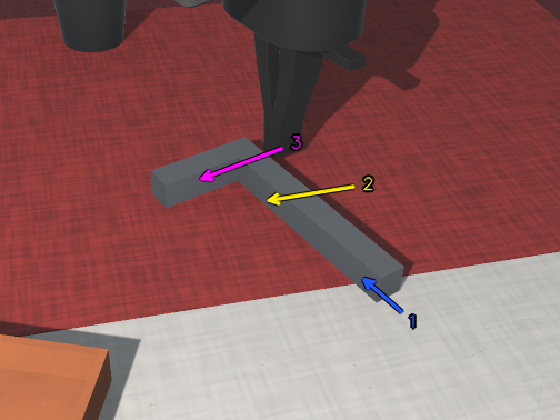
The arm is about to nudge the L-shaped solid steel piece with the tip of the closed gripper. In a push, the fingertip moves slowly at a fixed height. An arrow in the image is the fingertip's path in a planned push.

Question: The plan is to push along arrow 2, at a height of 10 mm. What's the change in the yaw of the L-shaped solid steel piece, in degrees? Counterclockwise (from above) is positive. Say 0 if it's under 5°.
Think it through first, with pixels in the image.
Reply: The push goes from (353, 186) to (269, 200).
In the image, it goes mostly left.
The center of mass is at (274, 202).
The push's line passes through the center of mass.
Pushing left, through the center of mass, slides it with almost no turn.
Answer: 0
